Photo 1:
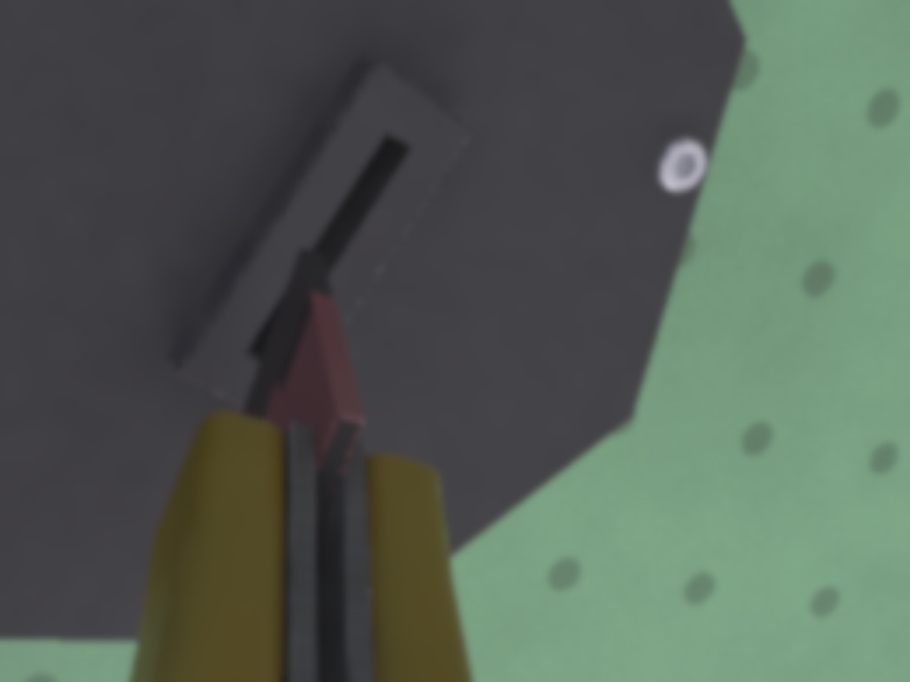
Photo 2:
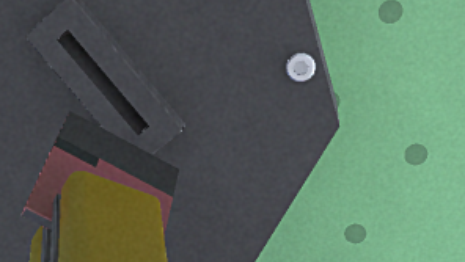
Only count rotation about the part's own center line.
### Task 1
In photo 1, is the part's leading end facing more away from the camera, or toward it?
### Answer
away
